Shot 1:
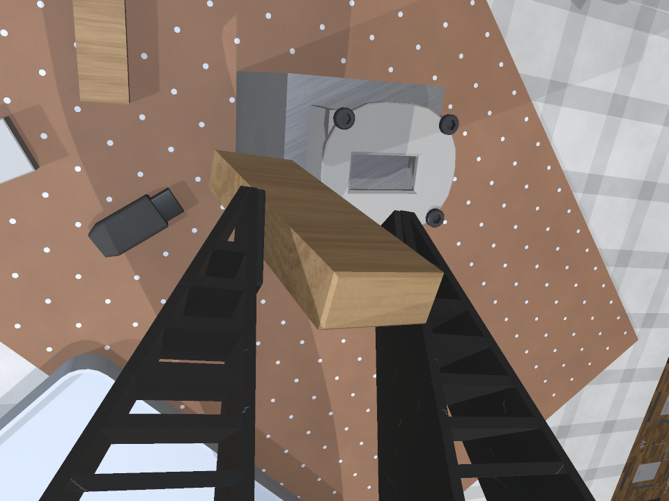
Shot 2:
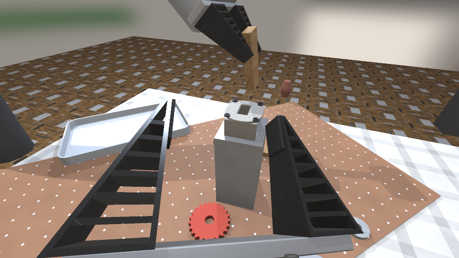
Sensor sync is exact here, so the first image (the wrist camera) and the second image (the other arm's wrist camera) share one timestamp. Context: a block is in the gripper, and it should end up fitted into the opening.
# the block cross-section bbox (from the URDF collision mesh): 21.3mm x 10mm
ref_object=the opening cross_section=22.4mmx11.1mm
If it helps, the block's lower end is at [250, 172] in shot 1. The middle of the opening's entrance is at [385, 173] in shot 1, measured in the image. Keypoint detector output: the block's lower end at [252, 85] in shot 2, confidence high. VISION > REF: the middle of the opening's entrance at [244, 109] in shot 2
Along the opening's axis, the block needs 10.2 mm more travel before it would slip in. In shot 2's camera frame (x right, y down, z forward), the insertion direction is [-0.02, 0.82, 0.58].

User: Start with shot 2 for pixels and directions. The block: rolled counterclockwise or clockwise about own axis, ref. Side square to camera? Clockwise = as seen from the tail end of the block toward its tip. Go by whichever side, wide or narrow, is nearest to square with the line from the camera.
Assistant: Clockwise
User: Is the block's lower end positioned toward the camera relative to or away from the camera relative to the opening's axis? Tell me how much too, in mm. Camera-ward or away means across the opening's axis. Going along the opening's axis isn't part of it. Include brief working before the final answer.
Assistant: Shot 2: tip at [252, 85], opening at [244, 109]
Shot 1: tip at [250, 172], opening at [385, 173]
Let g be the gap along the axis, d the offset away from shot 2's camera, and s the offset to the right in shot 2
s ≈ 7.9 mm
In shot 2 it looks 30.1 mm out along the axis: 0.87 g + 0.49 d - 0.01 s = 30.1
In shot 1 it looks -32.3 mm out along the axis: 0.45 g - 0.77 d - 0.44 s = -32.3
Solving: g = 10.2 mm, d = 43.4 mm
=> Away, 43.4 mm
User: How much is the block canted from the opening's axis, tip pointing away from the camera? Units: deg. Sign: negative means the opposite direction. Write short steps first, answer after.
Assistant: If it were straight, the block would be seen about 67° from end-on
It's seen about 60° from end-on
Its tail end leans 67 - 60 = 7° toward the camera, so its tip points away from the camera
=> 7
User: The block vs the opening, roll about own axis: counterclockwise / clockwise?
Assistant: Clockwise
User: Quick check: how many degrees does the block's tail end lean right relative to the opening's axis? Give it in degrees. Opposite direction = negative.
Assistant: -8
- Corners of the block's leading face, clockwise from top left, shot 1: [216, 151], [288, 161], [282, 191], [210, 184]
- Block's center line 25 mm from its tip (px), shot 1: [286, 206]
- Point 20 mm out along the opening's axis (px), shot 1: [415, 187]
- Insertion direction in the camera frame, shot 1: [-0.32, -0.33, 0.89]
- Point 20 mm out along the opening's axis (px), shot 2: [245, 92]
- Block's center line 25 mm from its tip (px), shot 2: [251, 67]
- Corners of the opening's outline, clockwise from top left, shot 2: [241, 103], [250, 105], [247, 114], [237, 113]
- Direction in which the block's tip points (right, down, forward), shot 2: [0.13, 0.73, 0.67]
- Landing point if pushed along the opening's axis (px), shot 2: [252, 93]
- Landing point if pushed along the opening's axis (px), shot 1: [244, 166]
